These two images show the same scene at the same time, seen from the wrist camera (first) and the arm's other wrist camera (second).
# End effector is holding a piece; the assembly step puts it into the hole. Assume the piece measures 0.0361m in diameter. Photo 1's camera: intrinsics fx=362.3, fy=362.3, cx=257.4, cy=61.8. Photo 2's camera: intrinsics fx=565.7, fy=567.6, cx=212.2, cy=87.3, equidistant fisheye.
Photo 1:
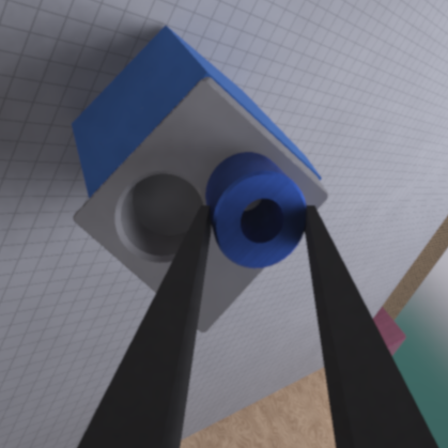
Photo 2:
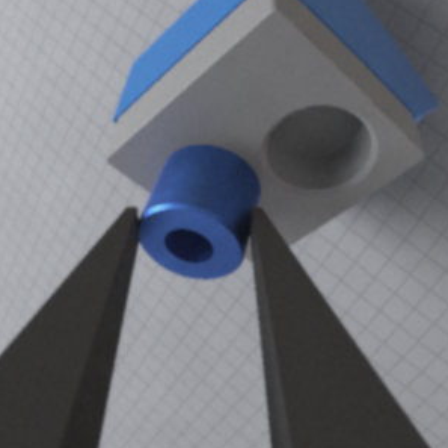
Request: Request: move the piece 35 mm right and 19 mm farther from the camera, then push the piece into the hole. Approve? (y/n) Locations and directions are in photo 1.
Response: No. That move goes the wrong way. Tilt the piece's tail end 9 deg left and 3 deg farther from the camera, pivoting on its leading end. Move the piece 35 mm left and 19 mm farther from the camera. Then guide it straight in.
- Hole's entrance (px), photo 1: (162, 216)
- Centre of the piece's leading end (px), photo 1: (245, 192)
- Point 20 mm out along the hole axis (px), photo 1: (152, 238)
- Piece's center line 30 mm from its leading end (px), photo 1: (262, 220)
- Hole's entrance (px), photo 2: (319, 153)
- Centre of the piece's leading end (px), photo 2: (211, 183)
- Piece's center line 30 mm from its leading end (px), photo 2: (188, 246)
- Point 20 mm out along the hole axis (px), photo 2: (324, 193)
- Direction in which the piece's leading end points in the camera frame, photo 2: [0.23, -0.54, 0.81]
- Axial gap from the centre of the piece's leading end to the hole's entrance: 4 mm
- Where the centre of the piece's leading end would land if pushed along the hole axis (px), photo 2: (211, 175)
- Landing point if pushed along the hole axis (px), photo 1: (245, 188)
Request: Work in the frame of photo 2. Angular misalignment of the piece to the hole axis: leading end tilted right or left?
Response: Right
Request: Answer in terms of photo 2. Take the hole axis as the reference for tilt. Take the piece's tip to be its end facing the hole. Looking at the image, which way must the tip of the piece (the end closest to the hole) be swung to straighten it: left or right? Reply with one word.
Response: left
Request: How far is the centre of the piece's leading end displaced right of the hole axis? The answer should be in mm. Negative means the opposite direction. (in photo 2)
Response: -39
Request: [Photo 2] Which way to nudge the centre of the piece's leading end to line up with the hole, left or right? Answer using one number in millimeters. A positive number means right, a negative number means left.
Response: 39
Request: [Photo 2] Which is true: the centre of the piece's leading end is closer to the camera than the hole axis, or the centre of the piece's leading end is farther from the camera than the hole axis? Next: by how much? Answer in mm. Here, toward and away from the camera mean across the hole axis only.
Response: Farther, 9 mm
